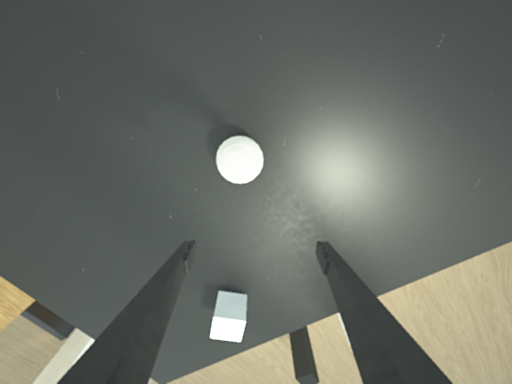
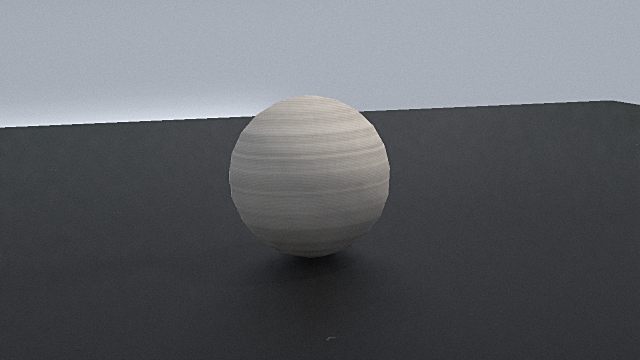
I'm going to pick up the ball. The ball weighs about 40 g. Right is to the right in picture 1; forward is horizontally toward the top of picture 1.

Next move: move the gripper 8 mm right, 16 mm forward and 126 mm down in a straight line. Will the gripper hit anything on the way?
Yes
